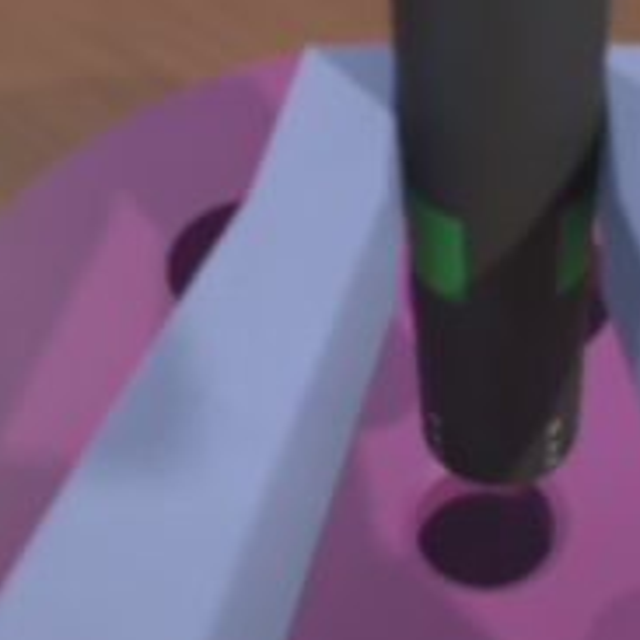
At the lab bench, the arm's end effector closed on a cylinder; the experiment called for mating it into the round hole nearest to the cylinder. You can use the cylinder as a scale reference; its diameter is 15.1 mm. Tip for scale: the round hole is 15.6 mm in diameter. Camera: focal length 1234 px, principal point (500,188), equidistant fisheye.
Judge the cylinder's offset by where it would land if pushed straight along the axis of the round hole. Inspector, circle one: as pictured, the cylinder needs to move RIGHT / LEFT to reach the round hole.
Left

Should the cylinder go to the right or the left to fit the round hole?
It should go to the left.

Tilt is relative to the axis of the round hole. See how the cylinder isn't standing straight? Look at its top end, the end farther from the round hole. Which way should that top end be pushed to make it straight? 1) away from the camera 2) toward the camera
2

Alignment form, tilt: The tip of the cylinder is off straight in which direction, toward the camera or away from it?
The tip is off straight by 3° toward the camera.

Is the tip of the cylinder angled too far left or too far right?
Too far right
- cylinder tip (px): (500,421)
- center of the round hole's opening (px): (485,518)
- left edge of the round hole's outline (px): (413,515)
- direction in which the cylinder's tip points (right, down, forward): [0.00, 0.73, 0.69]
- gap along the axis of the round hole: 20 mm
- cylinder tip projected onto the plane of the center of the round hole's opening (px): (495,519)
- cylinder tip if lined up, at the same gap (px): (488,420)
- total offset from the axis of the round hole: 1 mm
